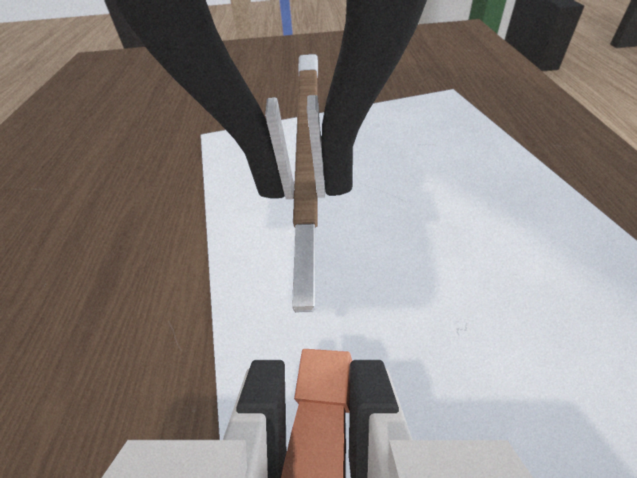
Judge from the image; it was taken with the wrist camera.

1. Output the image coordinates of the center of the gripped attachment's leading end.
[328, 356]
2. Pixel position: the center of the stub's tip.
[303, 311]
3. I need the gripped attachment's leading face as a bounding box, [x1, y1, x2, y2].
[301, 347, 353, 364]
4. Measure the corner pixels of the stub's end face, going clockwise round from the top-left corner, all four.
[293, 309], [312, 309], [313, 312], [294, 313]
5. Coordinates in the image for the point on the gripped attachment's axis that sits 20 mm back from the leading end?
[316, 460]
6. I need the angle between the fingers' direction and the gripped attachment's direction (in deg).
43 degrees
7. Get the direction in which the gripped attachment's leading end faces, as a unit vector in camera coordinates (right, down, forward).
[0.13, -0.79, 0.60]
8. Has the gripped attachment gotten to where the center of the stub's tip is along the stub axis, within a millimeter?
no
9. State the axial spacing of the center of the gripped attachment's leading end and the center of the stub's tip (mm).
10.3 mm
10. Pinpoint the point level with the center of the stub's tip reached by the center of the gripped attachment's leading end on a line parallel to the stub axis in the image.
[327, 312]
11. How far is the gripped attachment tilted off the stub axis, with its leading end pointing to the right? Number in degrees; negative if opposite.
8
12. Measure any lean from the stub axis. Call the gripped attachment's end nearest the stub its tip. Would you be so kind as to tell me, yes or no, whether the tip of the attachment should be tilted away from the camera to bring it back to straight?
No
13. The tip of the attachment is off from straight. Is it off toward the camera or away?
away
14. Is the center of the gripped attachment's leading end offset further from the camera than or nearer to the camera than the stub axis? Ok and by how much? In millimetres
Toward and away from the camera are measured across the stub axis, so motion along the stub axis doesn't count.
further, 0.7 mm
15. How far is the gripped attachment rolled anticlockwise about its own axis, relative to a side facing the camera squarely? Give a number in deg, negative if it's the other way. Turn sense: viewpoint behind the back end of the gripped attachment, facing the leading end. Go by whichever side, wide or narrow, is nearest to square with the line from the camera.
11
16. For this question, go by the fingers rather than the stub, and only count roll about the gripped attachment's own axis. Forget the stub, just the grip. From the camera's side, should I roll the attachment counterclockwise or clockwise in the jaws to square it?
clockwise
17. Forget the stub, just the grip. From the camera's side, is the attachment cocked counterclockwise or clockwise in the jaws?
counterclockwise
